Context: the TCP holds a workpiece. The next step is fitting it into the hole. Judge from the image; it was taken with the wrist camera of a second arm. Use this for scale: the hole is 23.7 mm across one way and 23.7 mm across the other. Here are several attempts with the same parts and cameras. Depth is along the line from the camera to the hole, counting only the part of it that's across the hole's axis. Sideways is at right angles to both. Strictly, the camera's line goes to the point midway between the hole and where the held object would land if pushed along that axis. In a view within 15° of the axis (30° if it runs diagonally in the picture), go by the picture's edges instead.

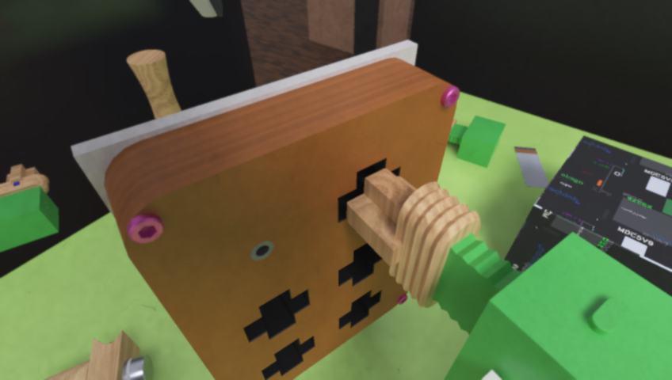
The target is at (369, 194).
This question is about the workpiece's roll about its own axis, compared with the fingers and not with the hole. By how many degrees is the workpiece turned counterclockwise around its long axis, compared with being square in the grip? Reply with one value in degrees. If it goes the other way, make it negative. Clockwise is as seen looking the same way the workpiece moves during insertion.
0.0

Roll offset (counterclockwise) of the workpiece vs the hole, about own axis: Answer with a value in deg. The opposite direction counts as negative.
0.0

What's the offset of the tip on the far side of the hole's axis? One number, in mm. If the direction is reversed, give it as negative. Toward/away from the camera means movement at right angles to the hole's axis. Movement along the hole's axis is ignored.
0.0

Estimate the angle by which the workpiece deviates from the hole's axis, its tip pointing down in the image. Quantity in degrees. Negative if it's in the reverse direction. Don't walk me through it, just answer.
0.0
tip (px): (372, 197)
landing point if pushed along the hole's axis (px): (369, 194)
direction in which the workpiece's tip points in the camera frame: [-0.57, -0.57, 0.59]

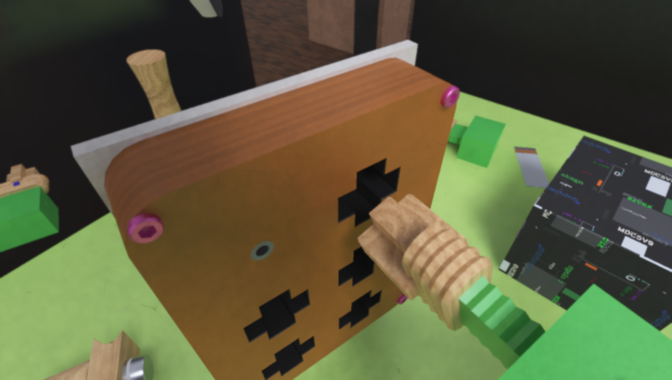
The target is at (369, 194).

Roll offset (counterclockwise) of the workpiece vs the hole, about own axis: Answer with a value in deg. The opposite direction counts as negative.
21.0

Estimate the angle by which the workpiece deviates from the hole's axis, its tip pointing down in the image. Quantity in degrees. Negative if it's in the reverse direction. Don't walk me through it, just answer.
0.0
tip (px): (385, 221)
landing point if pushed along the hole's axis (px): (364, 201)
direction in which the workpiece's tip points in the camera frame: [-0.57, -0.57, 0.59]

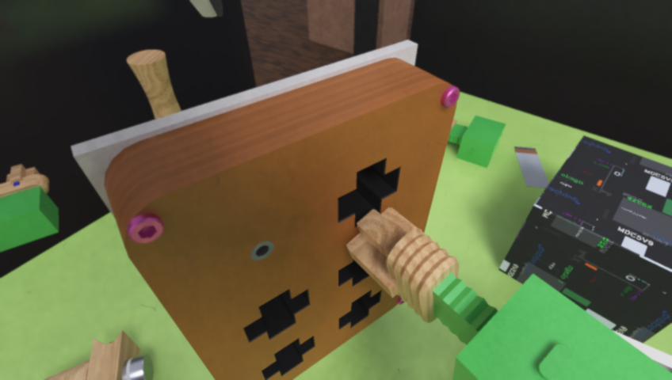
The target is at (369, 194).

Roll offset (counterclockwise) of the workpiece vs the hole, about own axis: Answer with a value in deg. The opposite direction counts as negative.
16.7

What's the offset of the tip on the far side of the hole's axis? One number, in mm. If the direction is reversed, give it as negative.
15.1

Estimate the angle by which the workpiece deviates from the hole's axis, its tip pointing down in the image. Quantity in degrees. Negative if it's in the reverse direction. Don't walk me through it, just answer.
3.0
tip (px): (369, 230)
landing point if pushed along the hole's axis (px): (368, 229)
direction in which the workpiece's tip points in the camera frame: [-0.62, -0.54, 0.57]

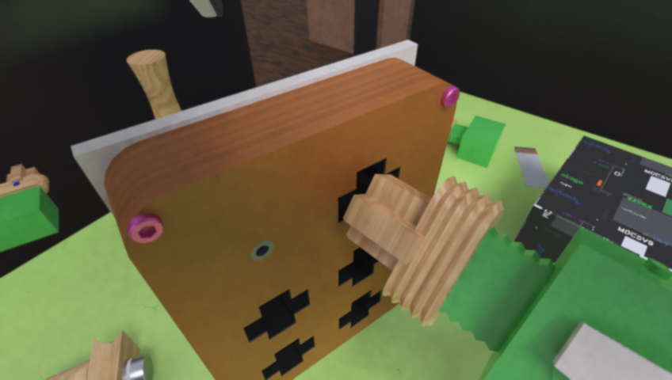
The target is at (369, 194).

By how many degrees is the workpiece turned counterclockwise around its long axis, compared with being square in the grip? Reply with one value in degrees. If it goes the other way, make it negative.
14.9

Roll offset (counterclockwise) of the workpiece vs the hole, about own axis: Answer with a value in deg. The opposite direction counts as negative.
-34.2

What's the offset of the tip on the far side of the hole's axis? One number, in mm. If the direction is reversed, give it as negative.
-6.3

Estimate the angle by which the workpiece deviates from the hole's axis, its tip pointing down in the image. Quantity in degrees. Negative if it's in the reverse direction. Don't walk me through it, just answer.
9.2
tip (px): (366, 204)
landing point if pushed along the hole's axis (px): (355, 193)
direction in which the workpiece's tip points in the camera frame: [-0.73, -0.49, 0.48]

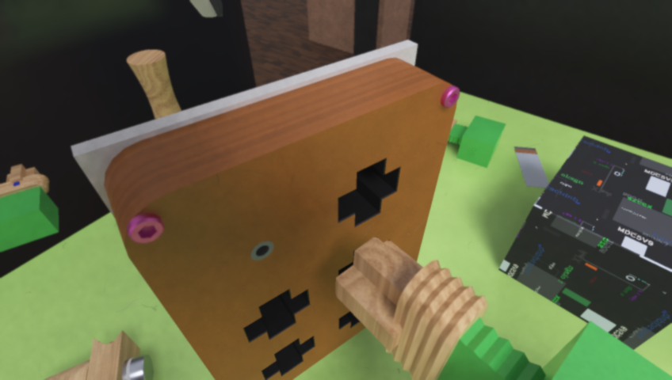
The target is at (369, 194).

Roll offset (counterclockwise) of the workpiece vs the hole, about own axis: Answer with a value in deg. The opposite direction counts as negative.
-2.3

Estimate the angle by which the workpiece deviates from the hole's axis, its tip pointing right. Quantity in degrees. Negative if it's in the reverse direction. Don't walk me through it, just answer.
-5.4
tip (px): (361, 265)
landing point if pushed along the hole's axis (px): (330, 231)
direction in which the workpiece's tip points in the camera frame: [-0.66, -0.52, 0.55]

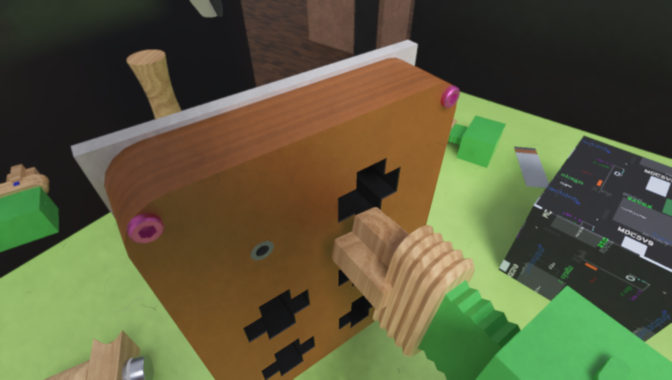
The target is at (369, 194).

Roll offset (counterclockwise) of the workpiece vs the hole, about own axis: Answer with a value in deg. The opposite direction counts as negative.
-9.2

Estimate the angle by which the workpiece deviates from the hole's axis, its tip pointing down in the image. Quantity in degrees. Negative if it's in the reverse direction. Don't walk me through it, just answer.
1.3
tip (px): (359, 235)
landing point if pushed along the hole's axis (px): (344, 220)
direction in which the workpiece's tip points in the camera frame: [-0.59, -0.55, 0.58]

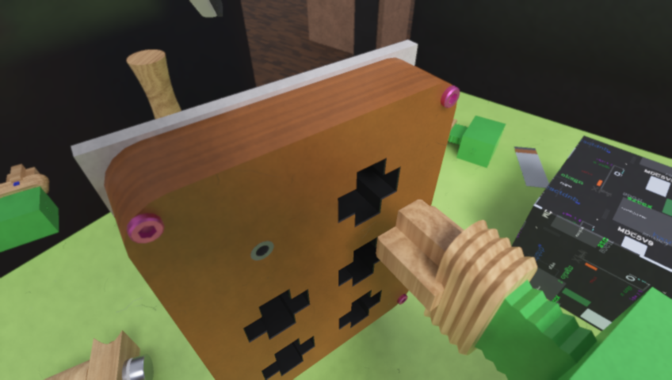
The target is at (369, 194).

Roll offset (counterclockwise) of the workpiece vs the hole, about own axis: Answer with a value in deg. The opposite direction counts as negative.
0.0

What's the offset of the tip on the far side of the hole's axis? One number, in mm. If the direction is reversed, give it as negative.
-0.8

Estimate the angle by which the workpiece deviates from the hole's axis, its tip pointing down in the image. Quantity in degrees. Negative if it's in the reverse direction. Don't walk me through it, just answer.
0.1
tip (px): (403, 228)
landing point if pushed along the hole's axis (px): (367, 195)
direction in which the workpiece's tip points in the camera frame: [-0.57, -0.56, 0.59]

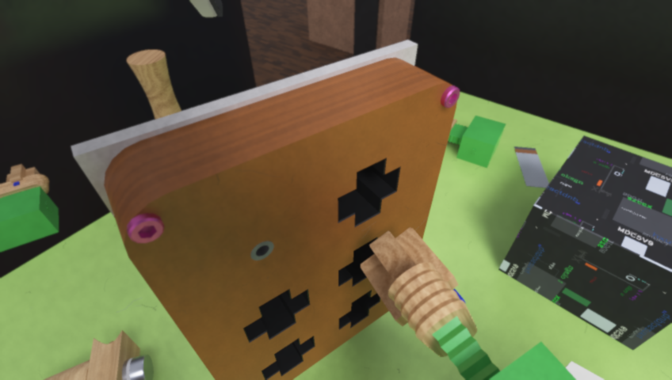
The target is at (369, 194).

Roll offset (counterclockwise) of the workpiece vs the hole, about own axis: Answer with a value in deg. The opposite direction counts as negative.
26.2

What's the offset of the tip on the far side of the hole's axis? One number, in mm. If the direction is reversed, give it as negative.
14.6

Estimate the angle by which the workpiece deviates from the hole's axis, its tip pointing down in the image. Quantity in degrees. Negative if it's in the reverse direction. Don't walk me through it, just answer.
-6.8
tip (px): (388, 250)
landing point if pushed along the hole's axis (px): (367, 229)
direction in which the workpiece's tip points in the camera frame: [-0.44, -0.61, 0.66]
